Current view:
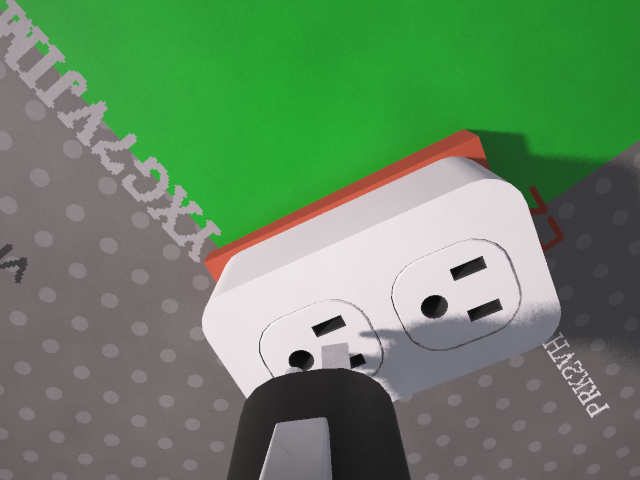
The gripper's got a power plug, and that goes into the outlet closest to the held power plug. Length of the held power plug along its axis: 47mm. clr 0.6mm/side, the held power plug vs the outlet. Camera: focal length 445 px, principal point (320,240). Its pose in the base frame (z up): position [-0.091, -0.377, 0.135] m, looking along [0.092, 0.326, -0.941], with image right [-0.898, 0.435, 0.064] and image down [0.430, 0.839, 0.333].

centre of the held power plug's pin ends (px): (318,370)
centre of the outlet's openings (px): (321,352)
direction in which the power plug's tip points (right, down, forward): [-0.01, -0.37, 0.93]
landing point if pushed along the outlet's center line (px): (318,352)

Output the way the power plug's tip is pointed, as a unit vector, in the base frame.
[-0.06, -0.01, -1.00]

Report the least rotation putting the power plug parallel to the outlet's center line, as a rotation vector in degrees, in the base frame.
[0, 0, 0]

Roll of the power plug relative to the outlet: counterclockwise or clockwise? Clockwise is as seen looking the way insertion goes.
clockwise

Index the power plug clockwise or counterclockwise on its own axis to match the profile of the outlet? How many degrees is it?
16.5° counterclockwise

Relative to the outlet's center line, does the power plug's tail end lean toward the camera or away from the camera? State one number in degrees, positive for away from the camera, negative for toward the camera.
0.2

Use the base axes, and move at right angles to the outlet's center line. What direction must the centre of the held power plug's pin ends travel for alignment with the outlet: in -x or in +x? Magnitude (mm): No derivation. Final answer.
0.8 mm -x
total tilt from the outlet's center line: 0.7°
